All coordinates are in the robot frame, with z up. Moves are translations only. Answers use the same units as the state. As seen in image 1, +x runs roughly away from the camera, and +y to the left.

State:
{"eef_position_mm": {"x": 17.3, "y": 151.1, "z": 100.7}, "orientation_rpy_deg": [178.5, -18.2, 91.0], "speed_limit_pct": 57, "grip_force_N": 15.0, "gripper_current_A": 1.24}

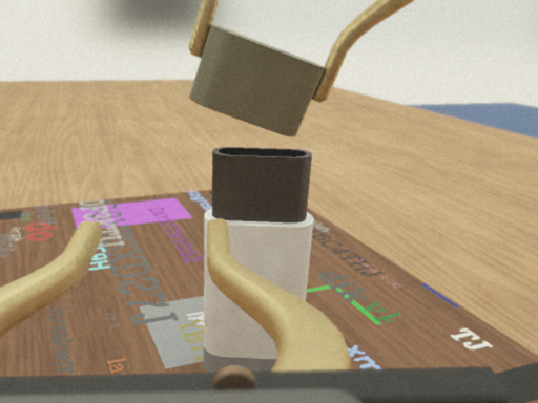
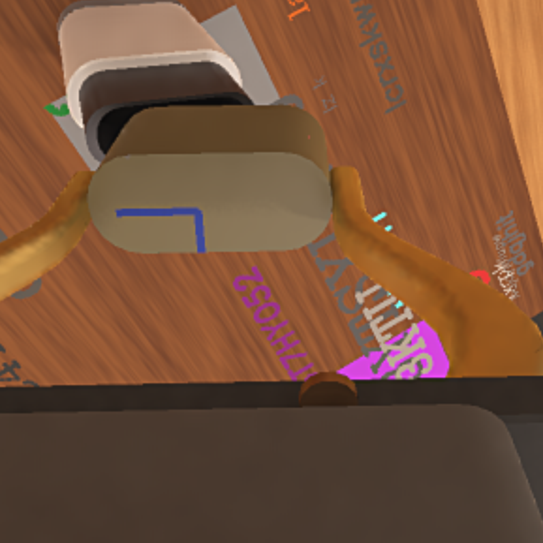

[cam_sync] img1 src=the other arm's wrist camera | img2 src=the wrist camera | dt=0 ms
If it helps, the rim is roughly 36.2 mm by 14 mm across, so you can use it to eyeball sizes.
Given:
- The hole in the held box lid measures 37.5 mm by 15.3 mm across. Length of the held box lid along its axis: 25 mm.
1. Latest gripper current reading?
1.24 A
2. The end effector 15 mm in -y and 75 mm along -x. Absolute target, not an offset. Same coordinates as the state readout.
{"x": -57.7, "y": 136.1, "z": 100.7}
